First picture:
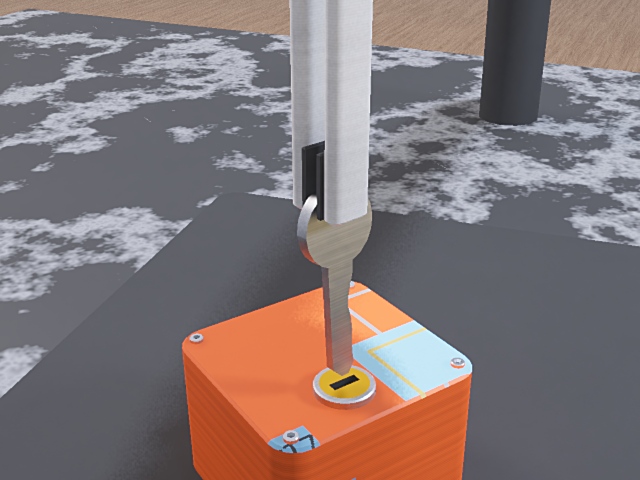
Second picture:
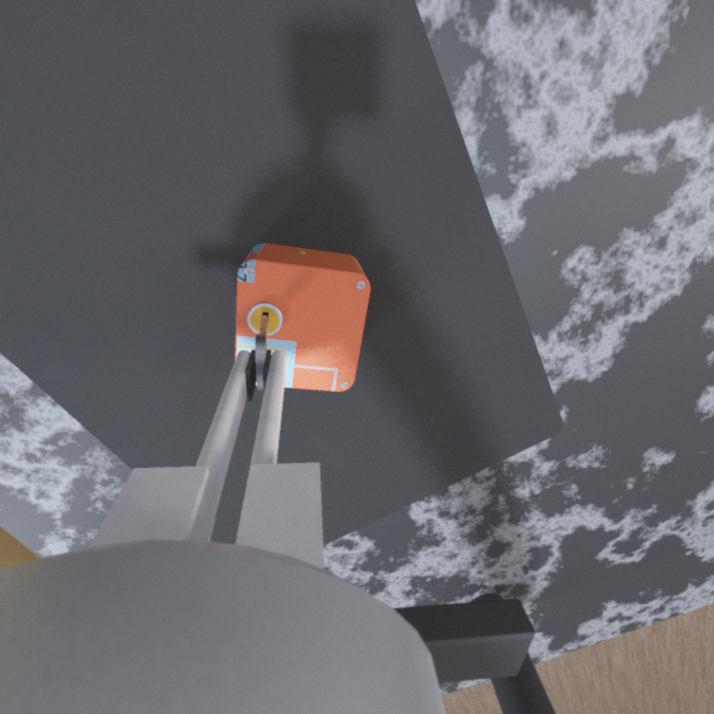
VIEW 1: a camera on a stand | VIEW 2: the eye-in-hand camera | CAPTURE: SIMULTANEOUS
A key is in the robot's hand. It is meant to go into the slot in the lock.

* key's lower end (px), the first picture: (342, 372)
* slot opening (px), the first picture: (344, 382)
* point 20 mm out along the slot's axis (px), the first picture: (344, 321)
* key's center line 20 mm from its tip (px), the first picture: (339, 308)
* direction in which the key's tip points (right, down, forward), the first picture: [0.05, 0.92, 0.40]
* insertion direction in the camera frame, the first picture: [0.01, 0.89, 0.46]
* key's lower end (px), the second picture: (264, 321)
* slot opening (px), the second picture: (265, 320)
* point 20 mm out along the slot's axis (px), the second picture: (260, 335)
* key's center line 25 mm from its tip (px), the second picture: (263, 342)
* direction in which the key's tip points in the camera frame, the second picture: [-0.18, -0.44, 0.88]
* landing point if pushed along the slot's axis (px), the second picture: (265, 318)
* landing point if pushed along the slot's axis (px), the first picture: (341, 383)

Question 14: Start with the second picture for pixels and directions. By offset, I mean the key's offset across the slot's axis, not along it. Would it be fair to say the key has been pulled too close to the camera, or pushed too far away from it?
pulled

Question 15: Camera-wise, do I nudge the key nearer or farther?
farther

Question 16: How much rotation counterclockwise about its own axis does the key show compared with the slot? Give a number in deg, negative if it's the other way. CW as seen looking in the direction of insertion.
+6

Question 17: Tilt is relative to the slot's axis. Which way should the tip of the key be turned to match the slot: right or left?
Right

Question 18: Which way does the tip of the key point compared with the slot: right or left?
Left
